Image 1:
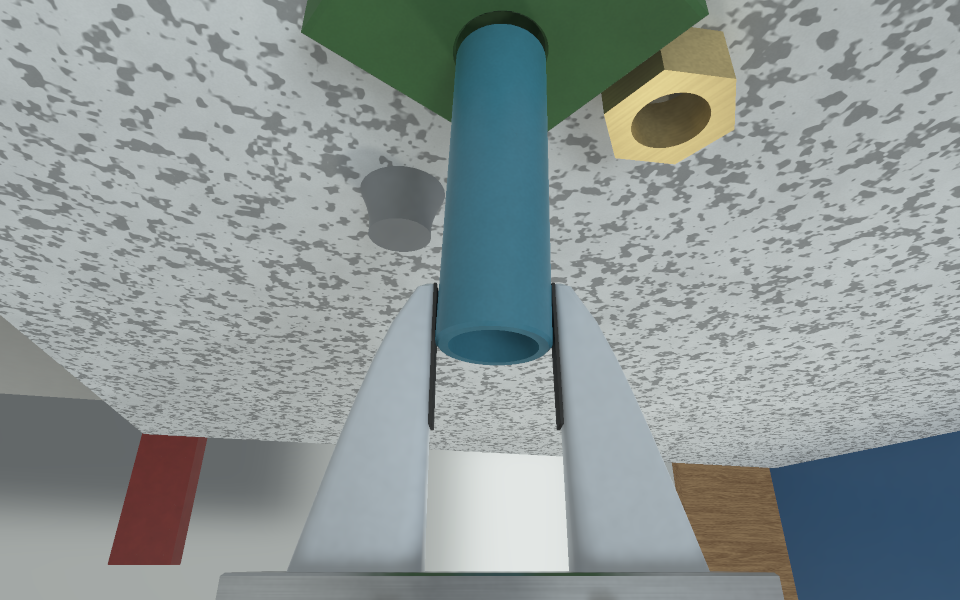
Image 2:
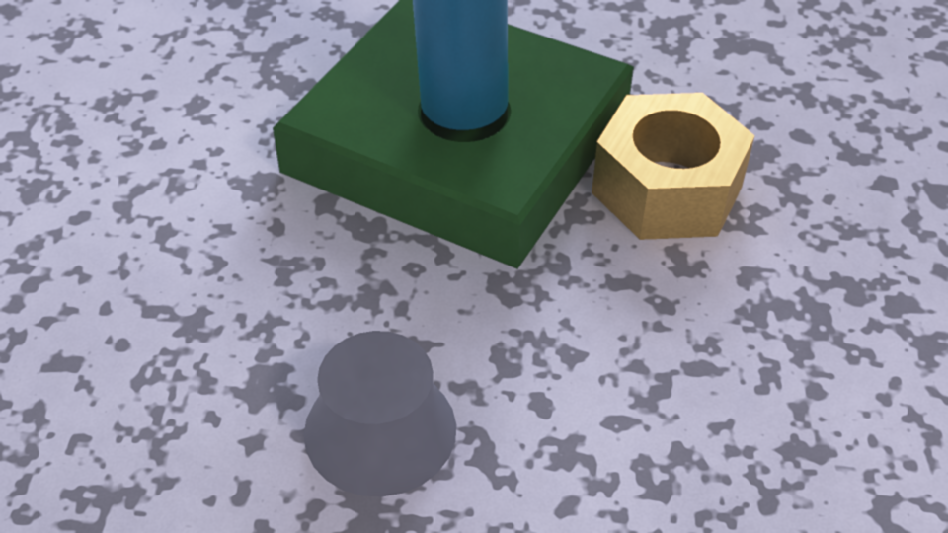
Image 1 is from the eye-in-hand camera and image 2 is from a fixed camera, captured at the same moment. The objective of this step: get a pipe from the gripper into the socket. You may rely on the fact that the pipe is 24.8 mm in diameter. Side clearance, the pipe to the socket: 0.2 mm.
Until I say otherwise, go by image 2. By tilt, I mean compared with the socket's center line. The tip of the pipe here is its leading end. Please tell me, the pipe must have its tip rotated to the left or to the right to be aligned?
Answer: To the left.
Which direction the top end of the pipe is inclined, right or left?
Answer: It is inclined to the left.
